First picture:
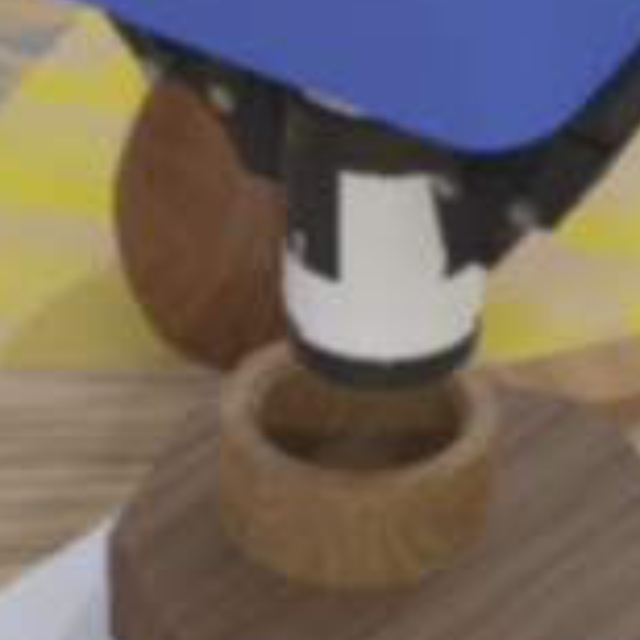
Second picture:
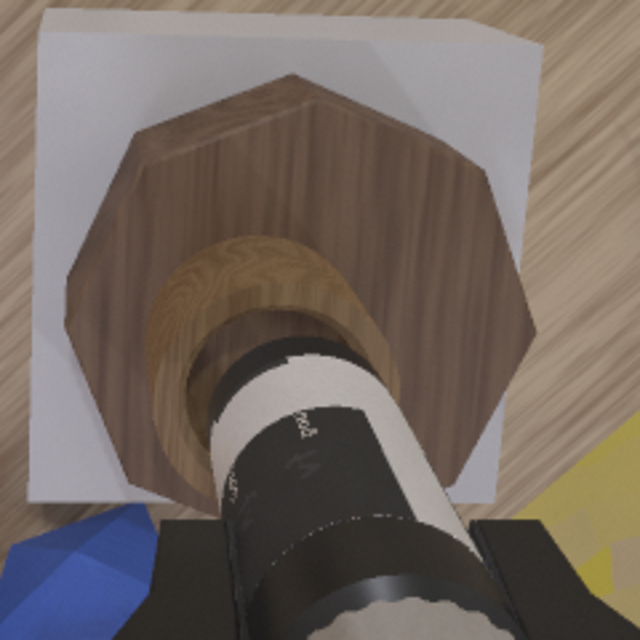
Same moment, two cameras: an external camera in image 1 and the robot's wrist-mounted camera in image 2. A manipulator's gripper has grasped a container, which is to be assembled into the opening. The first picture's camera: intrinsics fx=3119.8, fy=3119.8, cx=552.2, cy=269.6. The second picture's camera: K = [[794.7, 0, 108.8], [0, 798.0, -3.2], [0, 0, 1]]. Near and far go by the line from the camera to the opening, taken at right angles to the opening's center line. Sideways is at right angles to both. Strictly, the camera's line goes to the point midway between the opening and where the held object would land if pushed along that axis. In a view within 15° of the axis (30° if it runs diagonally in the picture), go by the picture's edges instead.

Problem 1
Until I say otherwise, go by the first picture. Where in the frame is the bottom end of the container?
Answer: (382, 345)
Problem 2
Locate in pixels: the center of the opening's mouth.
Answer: (359, 406)
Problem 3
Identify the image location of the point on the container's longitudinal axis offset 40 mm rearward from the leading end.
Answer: (386, 132)
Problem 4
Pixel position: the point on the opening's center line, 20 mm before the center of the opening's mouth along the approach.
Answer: (364, 304)
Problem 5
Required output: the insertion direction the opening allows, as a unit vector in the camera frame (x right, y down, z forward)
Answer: [-0.07, 0.84, 0.53]
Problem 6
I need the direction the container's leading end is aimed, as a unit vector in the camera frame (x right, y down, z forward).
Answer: [-0.04, 0.86, 0.51]
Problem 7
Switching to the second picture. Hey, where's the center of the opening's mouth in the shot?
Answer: (276, 400)
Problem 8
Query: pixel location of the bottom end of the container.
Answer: (297, 415)
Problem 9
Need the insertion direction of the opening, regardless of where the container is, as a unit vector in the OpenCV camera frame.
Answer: [-0.03, -0.13, 0.99]
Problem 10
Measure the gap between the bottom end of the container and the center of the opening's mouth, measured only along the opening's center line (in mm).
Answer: 10 mm
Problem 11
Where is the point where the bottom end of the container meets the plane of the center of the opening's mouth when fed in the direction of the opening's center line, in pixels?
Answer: (282, 379)
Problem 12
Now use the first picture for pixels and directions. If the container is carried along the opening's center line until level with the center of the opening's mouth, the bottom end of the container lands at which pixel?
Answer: (380, 396)
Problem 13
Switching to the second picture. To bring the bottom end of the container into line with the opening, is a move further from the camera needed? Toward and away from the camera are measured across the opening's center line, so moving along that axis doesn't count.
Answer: yes
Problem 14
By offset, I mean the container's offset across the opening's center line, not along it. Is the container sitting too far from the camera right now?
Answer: No
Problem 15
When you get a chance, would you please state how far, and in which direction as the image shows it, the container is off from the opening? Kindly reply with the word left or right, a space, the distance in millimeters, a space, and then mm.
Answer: right 2 mm
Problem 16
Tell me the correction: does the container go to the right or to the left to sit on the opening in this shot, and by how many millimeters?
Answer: To the left, 2 millimeters
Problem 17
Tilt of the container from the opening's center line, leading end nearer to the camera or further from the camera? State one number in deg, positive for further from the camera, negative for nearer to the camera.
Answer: 1
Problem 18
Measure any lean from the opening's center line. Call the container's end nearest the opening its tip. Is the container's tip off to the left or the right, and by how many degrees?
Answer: The right, 2°
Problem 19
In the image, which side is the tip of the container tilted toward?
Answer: Right
